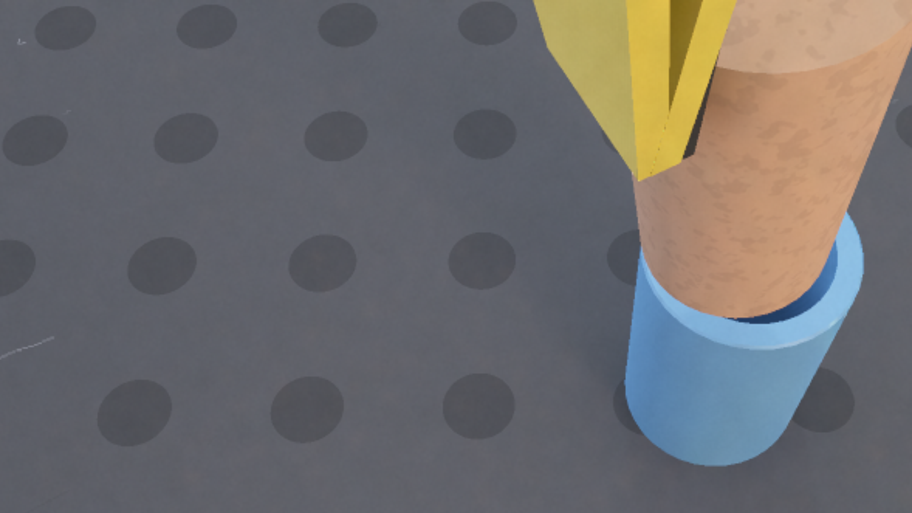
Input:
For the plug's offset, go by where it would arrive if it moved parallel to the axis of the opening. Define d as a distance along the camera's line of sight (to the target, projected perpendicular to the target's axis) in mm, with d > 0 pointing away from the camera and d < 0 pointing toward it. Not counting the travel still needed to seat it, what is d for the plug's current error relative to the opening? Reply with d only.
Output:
-13
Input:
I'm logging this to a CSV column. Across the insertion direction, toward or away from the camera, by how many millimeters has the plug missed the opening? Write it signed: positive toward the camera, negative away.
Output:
13
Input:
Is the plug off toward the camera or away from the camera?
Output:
toward the camera
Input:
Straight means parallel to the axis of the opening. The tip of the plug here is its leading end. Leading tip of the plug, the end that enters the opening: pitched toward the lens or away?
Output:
Away
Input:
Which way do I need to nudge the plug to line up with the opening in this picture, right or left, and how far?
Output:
Right, 3 mm
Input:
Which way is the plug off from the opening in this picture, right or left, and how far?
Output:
Left, 3 mm
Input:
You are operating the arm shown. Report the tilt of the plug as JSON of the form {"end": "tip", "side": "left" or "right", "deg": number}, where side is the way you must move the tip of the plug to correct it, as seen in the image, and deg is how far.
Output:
{"end": "tip", "side": "left", "deg": 4.0}
